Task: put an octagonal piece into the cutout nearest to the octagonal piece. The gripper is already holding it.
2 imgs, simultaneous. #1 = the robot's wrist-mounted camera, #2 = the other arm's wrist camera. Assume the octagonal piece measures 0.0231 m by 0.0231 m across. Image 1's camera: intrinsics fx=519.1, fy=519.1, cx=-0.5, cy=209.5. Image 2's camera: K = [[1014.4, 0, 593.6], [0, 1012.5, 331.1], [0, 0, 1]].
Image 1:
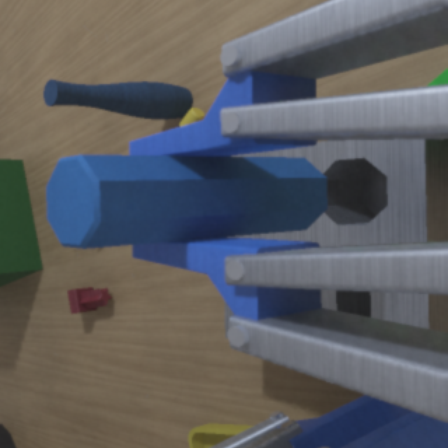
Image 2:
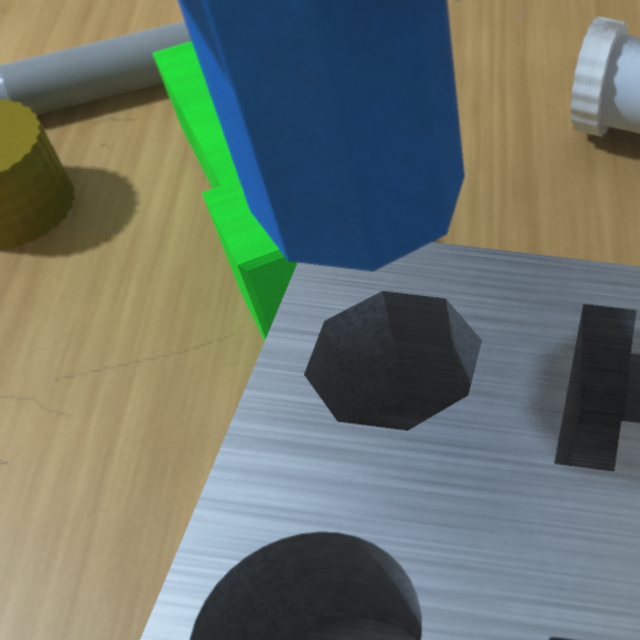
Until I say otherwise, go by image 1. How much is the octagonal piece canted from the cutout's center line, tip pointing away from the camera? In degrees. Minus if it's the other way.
0

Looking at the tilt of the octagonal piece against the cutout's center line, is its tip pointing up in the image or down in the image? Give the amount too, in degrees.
0°

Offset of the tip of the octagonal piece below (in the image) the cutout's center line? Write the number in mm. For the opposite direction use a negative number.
+0.1

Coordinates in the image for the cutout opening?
[350, 192]

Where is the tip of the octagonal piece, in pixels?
[293, 194]

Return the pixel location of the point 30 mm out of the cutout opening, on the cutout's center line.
[295, 193]

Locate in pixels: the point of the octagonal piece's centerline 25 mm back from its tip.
[240, 196]

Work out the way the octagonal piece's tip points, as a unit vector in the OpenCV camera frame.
[0.90, -0.04, 0.44]

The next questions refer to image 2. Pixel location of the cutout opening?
[394, 357]

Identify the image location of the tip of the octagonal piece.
[360, 199]

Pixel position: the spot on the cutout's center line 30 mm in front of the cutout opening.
[361, 209]

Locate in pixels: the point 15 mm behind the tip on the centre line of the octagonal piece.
[339, 99]

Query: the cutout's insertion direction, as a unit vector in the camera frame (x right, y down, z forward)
[-0.03, 0.61, 0.79]

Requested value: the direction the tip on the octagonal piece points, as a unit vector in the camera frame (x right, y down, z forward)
[-0.03, 0.61, 0.79]

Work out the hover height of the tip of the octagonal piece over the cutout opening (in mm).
31.4

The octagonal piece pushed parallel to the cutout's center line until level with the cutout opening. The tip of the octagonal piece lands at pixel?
[395, 356]

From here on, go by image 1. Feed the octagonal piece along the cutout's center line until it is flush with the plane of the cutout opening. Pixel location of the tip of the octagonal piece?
[350, 192]
